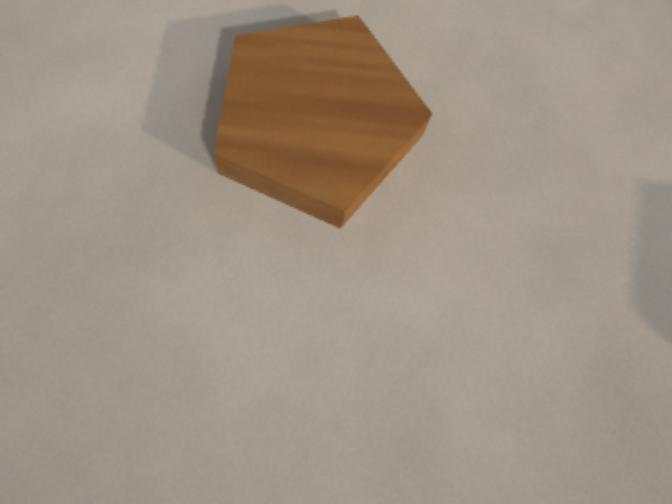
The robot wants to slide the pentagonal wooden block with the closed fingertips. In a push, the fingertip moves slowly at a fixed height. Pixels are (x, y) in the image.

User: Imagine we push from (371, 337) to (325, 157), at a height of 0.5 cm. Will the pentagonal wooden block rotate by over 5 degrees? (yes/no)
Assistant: no
